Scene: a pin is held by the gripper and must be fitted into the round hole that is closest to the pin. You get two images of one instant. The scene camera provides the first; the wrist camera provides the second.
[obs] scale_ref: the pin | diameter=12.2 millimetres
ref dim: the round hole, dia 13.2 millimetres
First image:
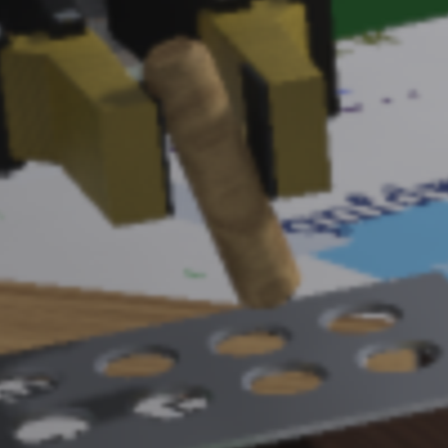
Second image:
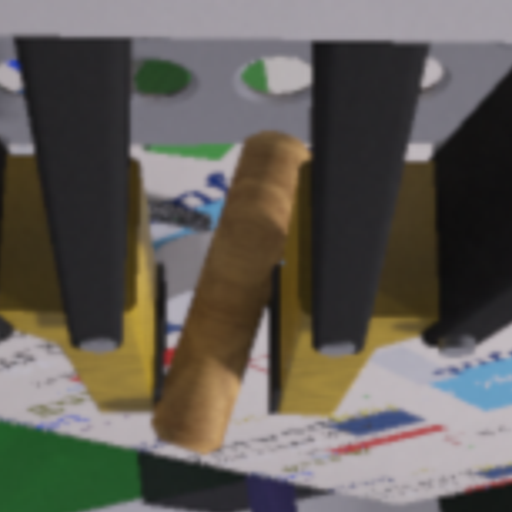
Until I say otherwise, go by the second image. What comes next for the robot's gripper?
Tilt the pin's rear end 18° right and 8° closer to the camera, pivoting on its tip. Move the pin 0.7 mm left and 5.3 mm farther from the camera. Then guide it straight in.
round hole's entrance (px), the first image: (285, 378)
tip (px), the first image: (273, 295)
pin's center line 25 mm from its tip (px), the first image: (226, 184)
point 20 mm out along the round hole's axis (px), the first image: (275, 274)
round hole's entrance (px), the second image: (278, 82)
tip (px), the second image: (282, 140)
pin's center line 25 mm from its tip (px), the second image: (236, 282)
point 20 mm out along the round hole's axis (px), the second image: (278, 188)
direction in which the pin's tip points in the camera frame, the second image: [0.31, -0.95, 0.09]
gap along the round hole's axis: 13.9 mm
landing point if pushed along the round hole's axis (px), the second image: (282, 65)
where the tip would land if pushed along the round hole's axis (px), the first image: (279, 367)

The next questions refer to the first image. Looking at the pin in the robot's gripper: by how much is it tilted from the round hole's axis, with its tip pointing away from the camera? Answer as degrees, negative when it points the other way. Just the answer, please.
13
